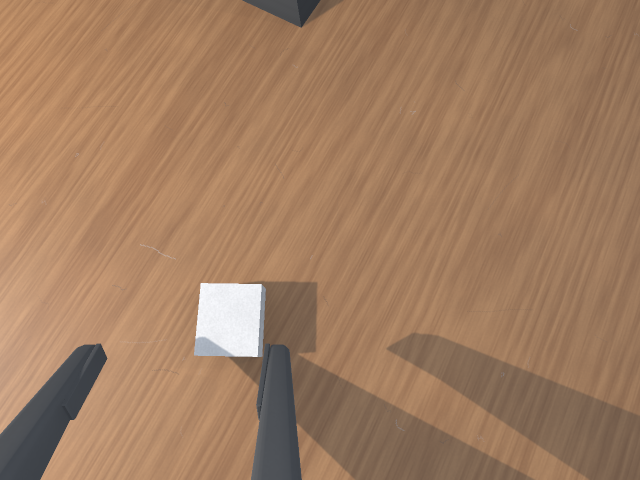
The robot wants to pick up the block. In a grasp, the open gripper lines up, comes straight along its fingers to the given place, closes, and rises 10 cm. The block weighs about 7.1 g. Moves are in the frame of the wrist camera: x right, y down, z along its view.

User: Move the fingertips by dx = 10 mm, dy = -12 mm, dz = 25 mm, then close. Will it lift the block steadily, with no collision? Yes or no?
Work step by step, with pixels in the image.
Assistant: Open fingertips: (161, 304) and (298, 304)
Their height above the table: 6 mm
Way in: clear.
The fingers overlap it by 14 mm from their tips.
Width at the pads: 23 mm
Once gripped, the pads press on it head-on.
Weight: about 7.1 g
Center of mass: (231, 320)
The pads can hold that.
Answer: Yes

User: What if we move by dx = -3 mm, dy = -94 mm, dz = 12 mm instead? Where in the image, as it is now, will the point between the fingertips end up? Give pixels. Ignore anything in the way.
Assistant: (189, 86)

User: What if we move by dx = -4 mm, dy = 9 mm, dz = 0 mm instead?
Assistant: (172, 377)

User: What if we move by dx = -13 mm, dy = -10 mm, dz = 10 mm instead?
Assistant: (159, 315)

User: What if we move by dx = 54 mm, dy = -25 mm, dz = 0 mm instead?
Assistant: (345, 276)
